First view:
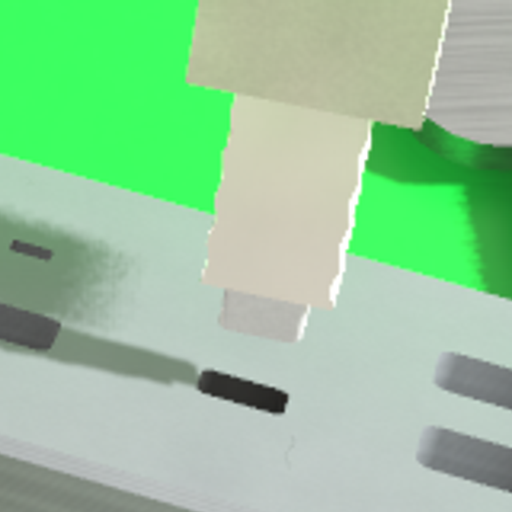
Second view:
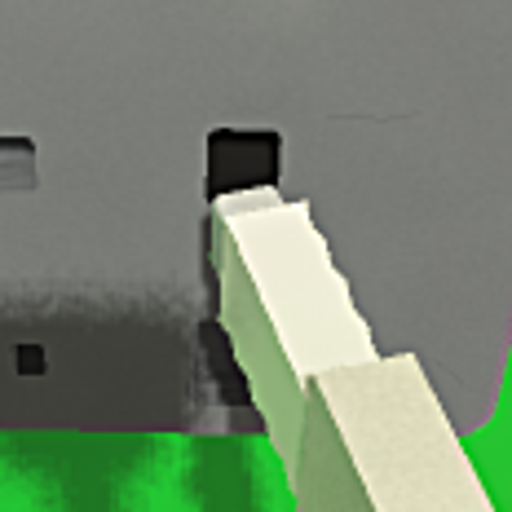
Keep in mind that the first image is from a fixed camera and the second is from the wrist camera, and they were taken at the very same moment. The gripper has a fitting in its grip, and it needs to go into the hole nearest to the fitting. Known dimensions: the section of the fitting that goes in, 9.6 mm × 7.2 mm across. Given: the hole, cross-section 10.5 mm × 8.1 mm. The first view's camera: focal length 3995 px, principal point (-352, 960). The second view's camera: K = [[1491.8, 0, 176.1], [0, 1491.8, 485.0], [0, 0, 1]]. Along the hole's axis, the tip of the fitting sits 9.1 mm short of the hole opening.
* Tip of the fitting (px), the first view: (263, 318)
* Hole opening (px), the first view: (242, 391)
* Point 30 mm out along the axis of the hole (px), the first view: (317, 149)
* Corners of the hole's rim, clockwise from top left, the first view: (203, 367), (290, 392), (282, 416), (194, 390)
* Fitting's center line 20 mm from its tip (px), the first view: (291, 176)
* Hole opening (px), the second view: (243, 169)
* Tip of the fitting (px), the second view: (242, 222)
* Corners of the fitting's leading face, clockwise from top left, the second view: (213, 196), (275, 184), (269, 247), (210, 259)
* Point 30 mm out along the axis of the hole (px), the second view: (244, 357)
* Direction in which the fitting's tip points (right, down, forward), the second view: [-0.28, -0.77, 0.57]
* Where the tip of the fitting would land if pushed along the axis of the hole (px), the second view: (241, 170)
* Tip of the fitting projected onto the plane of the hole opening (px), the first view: (241, 391)
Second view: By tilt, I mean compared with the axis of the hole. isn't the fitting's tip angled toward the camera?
yes
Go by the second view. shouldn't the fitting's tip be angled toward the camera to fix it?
no
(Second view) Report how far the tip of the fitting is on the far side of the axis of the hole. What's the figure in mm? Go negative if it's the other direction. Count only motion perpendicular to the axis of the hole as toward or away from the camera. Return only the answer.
0
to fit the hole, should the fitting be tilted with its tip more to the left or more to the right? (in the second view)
right
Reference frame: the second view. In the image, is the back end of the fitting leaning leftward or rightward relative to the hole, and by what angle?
Rightward, 18°
